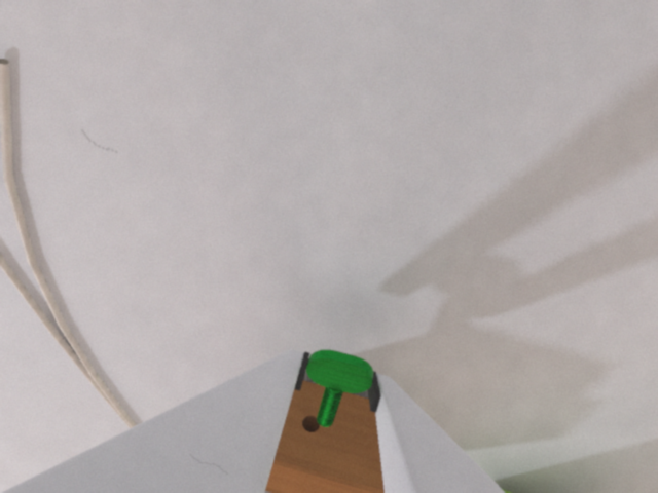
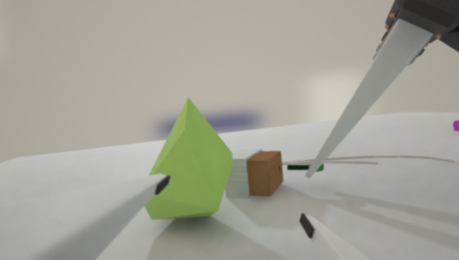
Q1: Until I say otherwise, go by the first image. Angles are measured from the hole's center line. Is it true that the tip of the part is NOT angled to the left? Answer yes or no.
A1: yes

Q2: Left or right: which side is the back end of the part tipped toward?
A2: Left

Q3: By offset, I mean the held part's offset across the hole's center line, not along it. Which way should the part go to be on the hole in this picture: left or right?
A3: left

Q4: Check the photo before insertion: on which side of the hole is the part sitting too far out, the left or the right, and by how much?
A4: The right, 3.4 mm

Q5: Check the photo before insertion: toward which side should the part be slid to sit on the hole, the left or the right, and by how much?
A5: The left, 3.4 mm

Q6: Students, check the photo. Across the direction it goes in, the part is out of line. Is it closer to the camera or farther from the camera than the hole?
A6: Closer

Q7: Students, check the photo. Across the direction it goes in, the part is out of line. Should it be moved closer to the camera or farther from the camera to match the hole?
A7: Farther
